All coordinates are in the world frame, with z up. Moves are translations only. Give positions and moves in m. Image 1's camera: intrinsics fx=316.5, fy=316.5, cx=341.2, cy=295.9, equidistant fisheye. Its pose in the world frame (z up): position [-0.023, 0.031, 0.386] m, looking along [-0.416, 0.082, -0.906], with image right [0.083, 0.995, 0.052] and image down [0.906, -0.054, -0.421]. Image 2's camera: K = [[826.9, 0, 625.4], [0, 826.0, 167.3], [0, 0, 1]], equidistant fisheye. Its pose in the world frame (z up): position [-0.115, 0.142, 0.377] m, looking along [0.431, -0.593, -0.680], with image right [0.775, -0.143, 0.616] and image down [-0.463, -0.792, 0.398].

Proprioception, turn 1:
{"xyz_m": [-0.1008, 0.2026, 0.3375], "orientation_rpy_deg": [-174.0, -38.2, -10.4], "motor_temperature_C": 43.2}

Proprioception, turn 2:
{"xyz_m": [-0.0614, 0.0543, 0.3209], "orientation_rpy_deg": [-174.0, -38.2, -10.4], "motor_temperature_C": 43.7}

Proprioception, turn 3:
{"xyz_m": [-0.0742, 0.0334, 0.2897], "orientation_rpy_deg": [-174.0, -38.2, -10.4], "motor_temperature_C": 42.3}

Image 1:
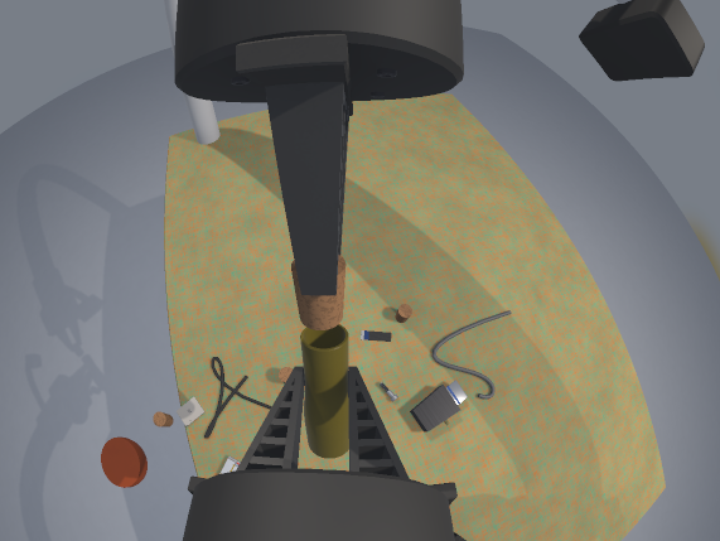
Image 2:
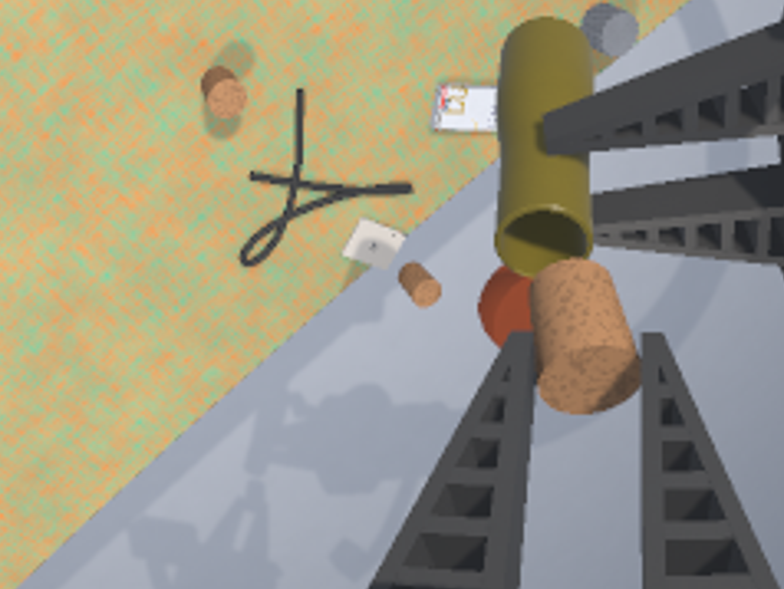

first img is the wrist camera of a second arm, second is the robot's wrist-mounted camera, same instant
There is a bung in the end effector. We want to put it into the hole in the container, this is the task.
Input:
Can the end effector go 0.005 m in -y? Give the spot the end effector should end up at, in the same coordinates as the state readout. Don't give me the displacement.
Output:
[-0.0742, 0.0284, 0.2897]
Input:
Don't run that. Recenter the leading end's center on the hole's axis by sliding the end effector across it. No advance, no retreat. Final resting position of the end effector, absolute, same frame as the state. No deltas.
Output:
[-0.0784, 0.0344, 0.2868]
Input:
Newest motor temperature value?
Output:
42.3 C
